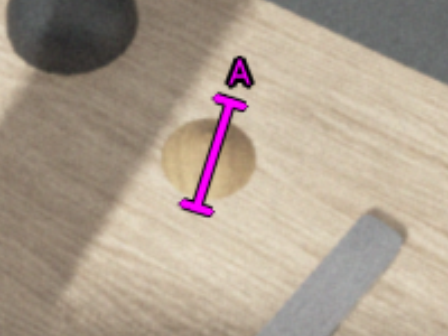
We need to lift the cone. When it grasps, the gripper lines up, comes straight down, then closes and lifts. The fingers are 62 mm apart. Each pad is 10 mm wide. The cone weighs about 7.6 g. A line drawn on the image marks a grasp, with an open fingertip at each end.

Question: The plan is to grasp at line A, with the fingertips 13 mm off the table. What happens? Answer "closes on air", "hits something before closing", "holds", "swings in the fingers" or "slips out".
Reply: slips out
